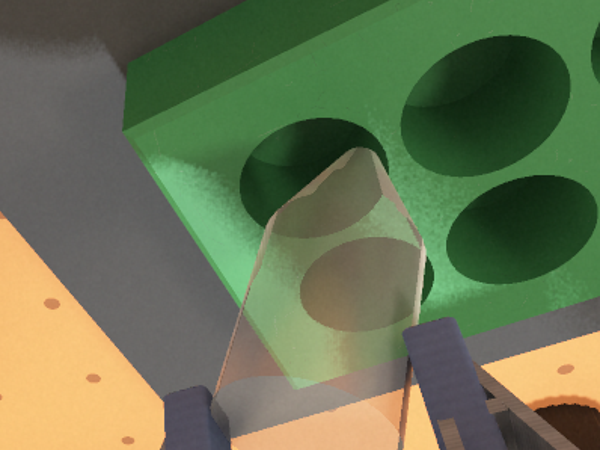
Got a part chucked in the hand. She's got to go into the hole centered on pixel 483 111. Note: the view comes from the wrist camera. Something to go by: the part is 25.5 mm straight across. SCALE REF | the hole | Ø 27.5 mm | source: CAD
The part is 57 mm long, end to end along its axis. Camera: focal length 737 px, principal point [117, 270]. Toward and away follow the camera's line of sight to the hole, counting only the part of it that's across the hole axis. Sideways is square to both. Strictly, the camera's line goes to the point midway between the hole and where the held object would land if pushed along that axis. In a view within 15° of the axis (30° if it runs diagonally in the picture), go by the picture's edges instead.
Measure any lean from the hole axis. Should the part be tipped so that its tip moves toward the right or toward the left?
Its tip should move toward the left.
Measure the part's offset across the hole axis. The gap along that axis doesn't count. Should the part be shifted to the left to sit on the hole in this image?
No
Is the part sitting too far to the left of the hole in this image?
Yes
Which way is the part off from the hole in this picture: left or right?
left
